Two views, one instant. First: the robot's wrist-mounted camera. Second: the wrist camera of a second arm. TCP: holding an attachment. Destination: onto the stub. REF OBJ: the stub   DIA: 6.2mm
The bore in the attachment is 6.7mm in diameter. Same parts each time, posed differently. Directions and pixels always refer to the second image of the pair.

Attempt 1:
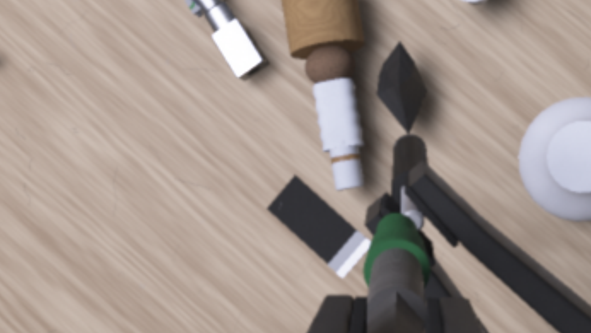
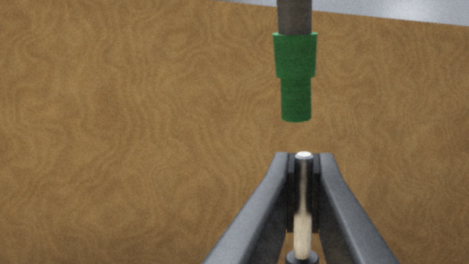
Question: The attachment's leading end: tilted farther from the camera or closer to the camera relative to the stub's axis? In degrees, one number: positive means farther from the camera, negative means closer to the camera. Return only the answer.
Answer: 2
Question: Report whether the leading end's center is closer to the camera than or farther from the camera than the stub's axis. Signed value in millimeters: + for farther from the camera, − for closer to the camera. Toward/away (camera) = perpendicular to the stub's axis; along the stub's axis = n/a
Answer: 2.9
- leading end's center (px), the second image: (296, 118)

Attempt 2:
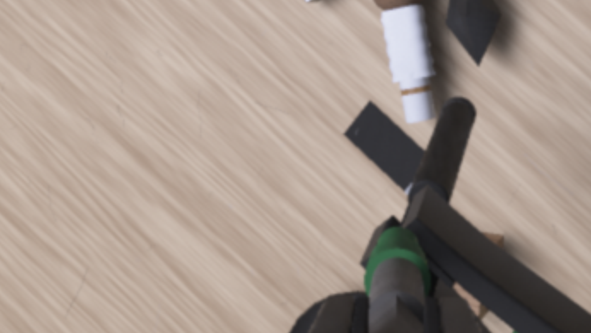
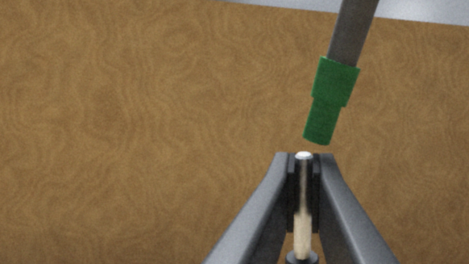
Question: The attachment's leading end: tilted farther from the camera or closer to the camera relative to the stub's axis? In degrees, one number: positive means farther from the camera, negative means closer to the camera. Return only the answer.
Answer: -3
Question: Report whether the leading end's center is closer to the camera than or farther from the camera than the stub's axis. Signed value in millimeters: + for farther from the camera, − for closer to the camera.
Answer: 6.1
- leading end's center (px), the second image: (315, 140)

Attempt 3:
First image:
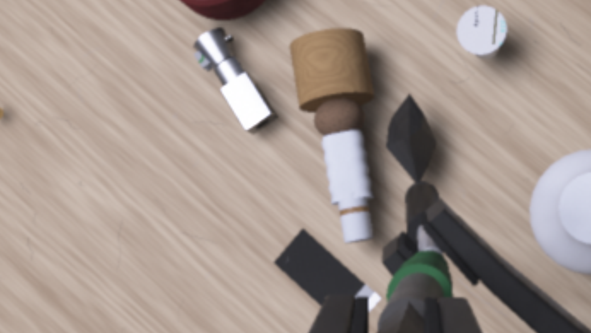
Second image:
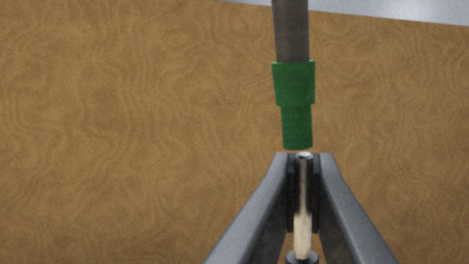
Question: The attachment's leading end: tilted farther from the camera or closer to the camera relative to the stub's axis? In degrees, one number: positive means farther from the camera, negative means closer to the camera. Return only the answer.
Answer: -4
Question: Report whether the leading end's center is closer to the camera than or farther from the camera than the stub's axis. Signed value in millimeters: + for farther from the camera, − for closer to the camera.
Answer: -1.0
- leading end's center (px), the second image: (298, 147)

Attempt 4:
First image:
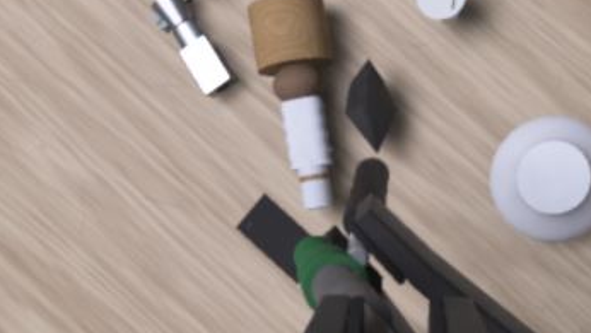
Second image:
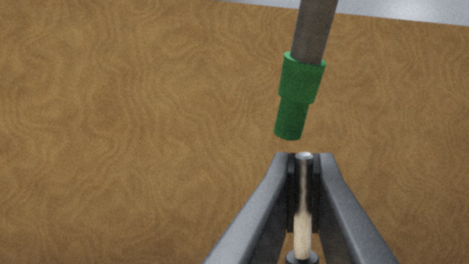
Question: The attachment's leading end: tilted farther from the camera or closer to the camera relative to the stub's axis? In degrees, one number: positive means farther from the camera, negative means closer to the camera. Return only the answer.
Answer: 9
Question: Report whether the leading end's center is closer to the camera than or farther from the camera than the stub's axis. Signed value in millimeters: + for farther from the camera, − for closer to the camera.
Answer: 8.9
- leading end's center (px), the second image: (287, 134)

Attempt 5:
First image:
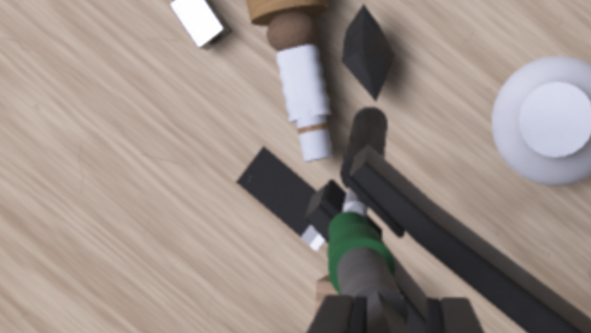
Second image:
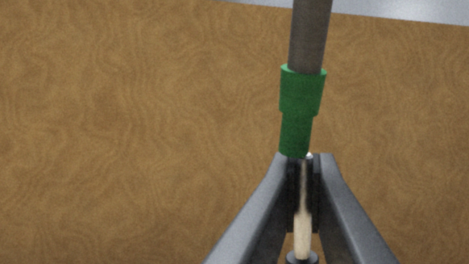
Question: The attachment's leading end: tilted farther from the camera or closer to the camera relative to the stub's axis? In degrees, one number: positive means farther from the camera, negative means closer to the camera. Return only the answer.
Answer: 6
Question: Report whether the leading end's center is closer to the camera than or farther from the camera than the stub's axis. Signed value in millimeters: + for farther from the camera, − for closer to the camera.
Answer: -1.9
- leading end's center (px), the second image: (293, 151)

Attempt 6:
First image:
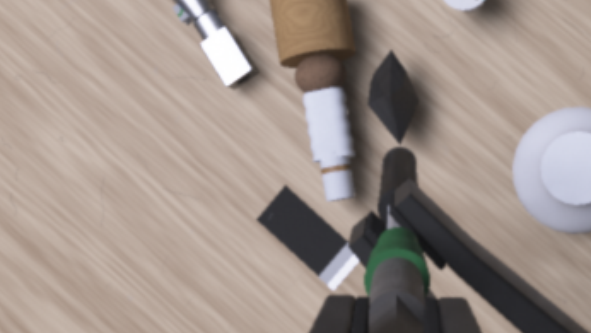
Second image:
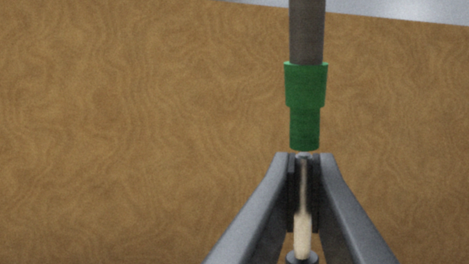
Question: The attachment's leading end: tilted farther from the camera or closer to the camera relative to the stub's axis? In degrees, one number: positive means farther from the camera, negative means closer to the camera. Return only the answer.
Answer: 0
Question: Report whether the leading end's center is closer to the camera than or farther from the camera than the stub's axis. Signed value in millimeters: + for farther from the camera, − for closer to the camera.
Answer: 0.0
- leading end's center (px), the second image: (304, 147)
